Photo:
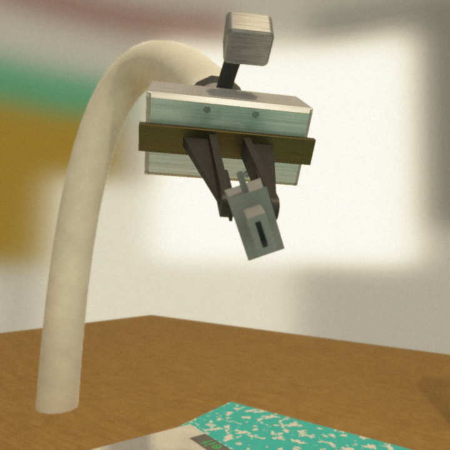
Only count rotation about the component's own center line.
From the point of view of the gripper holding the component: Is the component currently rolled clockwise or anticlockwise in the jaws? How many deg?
Clockwise, 24°

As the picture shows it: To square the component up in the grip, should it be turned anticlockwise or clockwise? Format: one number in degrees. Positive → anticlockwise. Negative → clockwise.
-24

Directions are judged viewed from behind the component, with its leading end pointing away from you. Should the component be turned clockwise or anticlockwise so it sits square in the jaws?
Anticlockwise

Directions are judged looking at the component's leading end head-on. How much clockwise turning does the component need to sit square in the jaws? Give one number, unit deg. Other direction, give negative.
24
